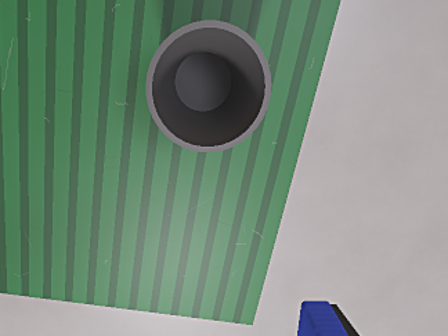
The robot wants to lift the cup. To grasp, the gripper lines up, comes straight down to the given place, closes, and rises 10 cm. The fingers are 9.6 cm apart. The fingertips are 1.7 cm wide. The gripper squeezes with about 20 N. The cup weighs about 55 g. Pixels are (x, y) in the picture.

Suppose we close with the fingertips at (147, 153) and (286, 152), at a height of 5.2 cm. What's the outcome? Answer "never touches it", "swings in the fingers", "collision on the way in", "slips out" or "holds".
slips out
